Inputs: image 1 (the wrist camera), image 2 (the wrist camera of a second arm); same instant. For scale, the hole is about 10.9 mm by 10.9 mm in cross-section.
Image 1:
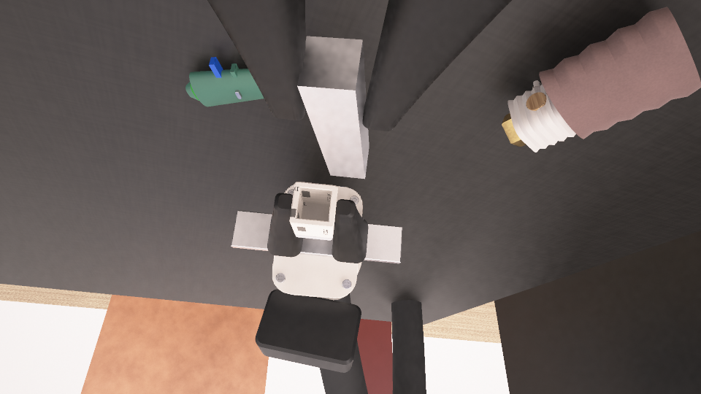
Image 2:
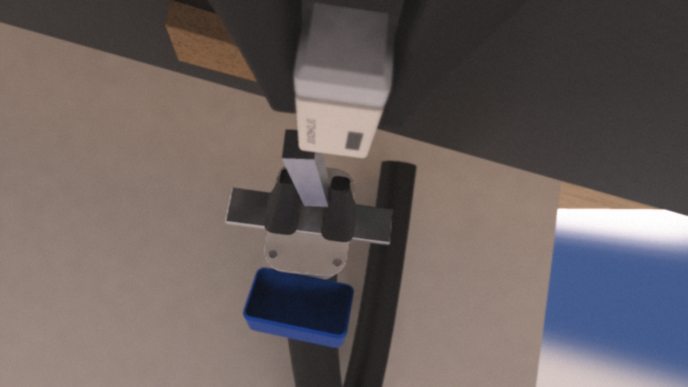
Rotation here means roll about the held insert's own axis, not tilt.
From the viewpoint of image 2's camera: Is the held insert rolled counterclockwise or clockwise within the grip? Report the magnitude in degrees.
counterclockwise, 2 deg
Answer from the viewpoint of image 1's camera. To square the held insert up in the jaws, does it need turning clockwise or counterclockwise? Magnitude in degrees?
counterclockwise, 2 deg
